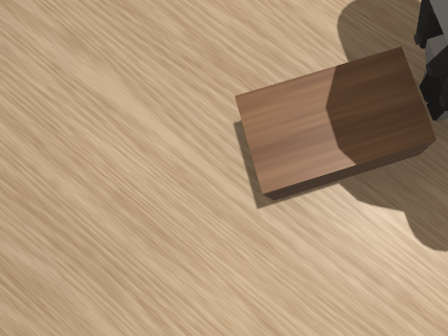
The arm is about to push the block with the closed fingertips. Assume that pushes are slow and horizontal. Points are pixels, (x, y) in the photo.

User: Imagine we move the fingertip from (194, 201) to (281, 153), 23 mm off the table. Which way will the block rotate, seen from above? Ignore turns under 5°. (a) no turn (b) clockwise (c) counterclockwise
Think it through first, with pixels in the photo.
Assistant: In the photo, it goes mostly right.
The center of mass is at (334, 127).
The push's line passes through the center of mass.
Pushing right, through the center of mass, slides it with almost no turn.
Answer: a
